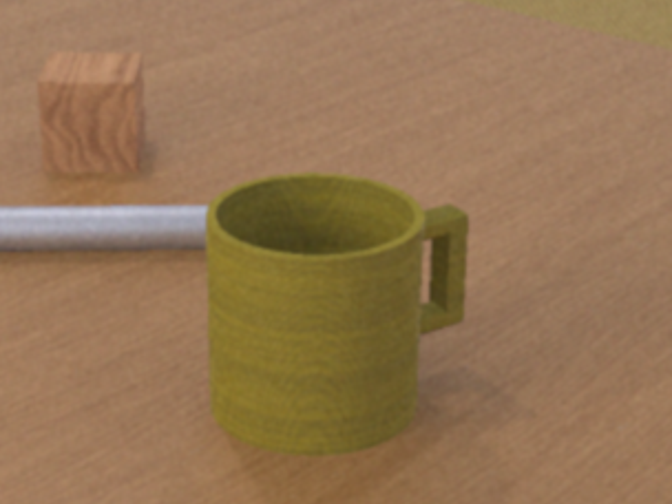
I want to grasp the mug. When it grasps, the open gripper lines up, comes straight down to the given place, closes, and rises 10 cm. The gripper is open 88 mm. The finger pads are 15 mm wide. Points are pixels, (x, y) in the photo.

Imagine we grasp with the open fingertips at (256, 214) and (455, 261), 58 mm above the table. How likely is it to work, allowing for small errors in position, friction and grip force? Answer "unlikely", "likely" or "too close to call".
likely
